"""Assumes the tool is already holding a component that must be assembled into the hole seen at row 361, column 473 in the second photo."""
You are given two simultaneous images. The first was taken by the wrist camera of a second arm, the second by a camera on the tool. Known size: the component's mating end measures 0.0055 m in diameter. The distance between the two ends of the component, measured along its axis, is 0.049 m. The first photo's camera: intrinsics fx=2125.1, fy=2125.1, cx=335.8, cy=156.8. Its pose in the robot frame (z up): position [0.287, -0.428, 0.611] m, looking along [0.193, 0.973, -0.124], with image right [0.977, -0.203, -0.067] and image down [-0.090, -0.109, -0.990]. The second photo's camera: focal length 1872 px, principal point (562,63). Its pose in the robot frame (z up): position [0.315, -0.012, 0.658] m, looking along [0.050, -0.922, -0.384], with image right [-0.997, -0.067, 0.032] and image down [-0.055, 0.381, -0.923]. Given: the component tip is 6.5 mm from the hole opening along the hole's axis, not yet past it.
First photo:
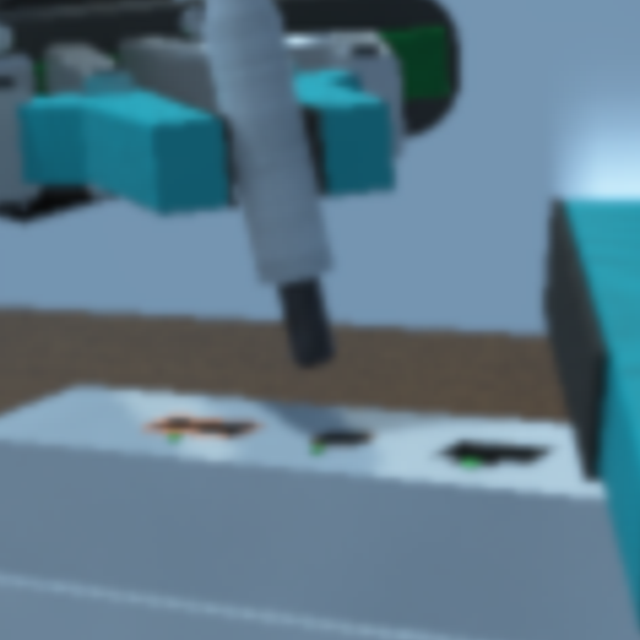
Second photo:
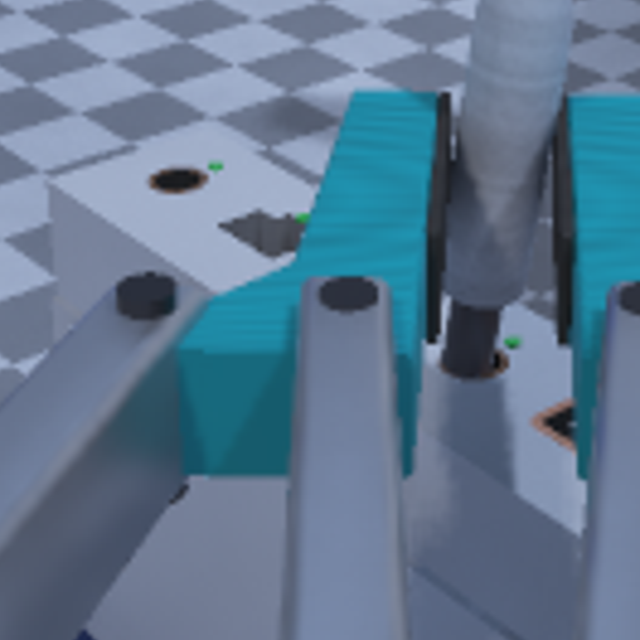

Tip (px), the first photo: (316,364)
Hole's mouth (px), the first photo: (342,439)
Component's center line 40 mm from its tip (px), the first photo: (245,42)
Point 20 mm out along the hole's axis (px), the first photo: (331,270)
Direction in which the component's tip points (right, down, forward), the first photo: [0.21, 0.97, 0.07]
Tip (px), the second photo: (466,367)
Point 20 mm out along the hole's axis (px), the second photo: (476,200)
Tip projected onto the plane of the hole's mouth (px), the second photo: (465,420)
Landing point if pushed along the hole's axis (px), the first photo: (320,416)
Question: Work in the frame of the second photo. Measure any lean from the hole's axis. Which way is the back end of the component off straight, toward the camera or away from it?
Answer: Toward the camera, by 5.6°.
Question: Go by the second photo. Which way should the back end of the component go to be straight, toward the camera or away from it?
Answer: Away from the camera, by 5.6°.
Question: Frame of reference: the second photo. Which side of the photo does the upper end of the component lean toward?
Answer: The right.
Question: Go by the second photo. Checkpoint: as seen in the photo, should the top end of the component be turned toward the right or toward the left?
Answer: left
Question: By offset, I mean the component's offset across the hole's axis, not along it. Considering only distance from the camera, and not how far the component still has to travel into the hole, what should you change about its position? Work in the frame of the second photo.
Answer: Move it farther from the camera
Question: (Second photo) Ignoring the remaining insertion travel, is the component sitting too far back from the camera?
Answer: No.
